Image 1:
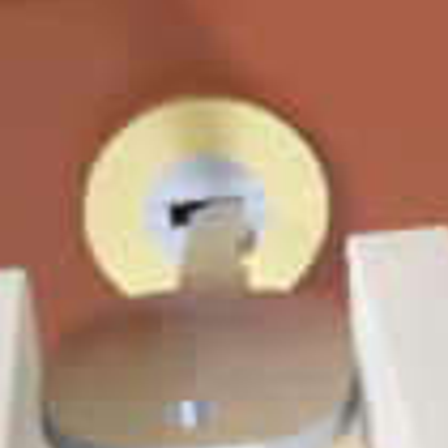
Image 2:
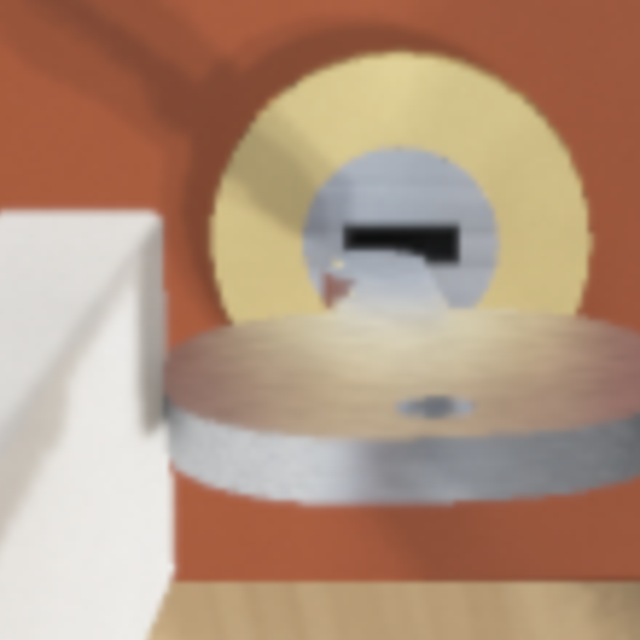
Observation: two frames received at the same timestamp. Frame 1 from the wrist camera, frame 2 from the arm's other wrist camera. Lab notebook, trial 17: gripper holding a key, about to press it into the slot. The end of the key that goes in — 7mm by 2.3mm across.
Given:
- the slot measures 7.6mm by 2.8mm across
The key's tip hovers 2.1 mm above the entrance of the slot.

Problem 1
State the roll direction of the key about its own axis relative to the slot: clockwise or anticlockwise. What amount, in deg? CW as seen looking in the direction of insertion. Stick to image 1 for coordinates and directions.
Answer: 0°
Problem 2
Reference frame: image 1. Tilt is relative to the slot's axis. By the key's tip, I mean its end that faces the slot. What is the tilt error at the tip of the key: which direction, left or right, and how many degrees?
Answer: Right, 8°
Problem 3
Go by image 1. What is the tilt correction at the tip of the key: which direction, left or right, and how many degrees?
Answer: Left, 8°
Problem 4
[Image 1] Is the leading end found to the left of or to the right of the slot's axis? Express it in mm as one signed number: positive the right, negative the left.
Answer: 2.4
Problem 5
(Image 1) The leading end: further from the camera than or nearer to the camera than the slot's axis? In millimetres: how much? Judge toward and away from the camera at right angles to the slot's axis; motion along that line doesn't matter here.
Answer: nearer, 0.9 mm
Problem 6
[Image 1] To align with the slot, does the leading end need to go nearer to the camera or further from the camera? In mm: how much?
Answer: further, 0.9 mm
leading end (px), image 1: (229, 209)
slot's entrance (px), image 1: (206, 211)
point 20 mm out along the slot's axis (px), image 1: (218, 305)
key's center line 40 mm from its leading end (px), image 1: (192, 424)
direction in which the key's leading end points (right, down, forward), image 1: [0.13, -0.40, 0.91]
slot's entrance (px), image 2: (400, 243)
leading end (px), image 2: (364, 266)
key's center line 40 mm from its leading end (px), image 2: (433, 433)
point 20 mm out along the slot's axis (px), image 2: (386, 312)
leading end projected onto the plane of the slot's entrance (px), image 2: (365, 259)
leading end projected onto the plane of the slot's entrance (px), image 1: (227, 200)
